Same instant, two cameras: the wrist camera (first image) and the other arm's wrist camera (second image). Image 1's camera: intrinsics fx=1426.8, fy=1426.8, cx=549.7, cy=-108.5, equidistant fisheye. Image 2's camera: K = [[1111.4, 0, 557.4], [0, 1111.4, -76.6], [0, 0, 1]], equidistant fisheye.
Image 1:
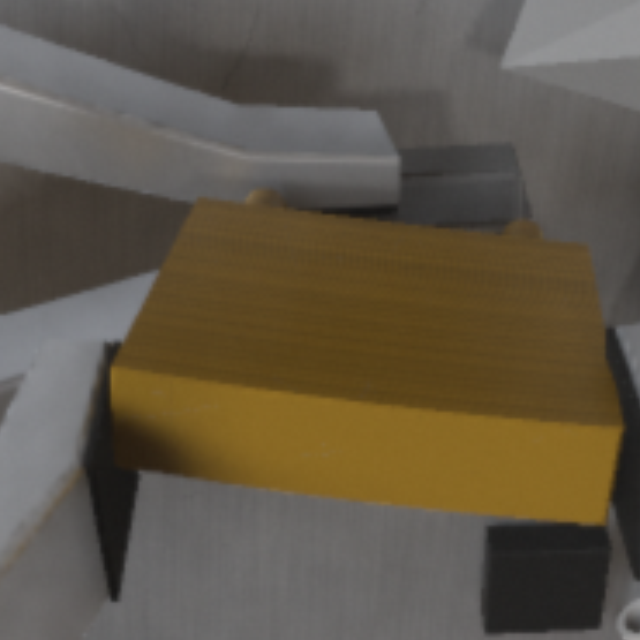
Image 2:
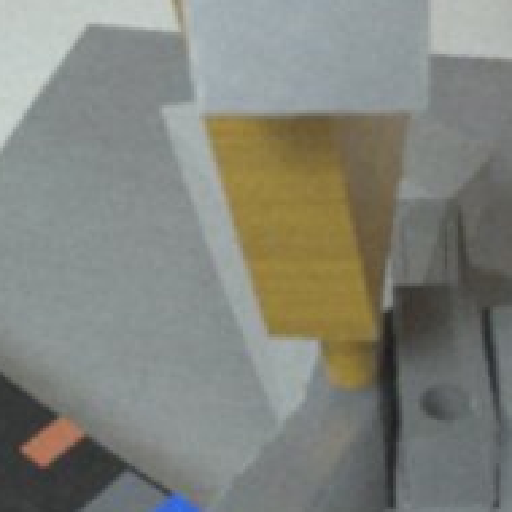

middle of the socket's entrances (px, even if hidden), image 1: [373, 260]
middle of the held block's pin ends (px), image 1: [394, 221]
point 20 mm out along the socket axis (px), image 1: [378, 342]
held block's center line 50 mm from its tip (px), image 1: [366, 415]
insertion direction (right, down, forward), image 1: [-0.14, -0.26, 0.96]
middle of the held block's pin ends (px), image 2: [369, 266]
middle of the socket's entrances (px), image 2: [434, 303]
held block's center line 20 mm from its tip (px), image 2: [343, 136]
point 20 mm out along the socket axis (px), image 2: [434, 166]
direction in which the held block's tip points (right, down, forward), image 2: [0.04, 0.88, 0.47]
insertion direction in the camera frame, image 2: [-0.06, 0.93, 0.37]
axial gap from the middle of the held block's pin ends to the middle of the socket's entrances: 4 mm
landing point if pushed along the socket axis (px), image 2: [370, 289]
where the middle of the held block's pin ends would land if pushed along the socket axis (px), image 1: [393, 208]
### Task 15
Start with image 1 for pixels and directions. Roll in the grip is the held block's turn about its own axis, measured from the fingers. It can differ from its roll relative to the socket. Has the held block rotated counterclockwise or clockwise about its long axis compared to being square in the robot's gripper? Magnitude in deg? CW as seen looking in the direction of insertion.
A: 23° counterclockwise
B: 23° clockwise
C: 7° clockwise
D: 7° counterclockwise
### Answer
C
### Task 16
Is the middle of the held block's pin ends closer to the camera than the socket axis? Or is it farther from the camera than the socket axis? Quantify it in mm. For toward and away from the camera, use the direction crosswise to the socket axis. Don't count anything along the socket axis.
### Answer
closer, 7 mm
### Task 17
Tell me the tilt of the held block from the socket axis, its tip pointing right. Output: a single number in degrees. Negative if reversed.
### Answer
5
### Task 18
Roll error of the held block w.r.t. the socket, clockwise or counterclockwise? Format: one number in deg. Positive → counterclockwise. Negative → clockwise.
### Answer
-9
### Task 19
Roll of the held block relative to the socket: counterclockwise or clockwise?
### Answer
clockwise
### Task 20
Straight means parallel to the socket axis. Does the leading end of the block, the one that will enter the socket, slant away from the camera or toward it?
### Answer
away
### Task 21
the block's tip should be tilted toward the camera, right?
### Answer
yes
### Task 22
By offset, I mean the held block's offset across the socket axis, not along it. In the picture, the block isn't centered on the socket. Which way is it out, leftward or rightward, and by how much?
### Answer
Rightward, 3 mm
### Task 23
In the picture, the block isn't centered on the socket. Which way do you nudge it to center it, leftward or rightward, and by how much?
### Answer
Leftward, 3 mm
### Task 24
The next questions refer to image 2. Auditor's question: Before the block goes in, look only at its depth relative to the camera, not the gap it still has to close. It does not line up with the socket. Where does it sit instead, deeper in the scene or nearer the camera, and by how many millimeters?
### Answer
Deeper in the scene, 3 mm
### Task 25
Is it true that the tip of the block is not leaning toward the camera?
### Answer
Yes
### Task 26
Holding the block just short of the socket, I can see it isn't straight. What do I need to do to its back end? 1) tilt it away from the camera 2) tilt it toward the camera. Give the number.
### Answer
1
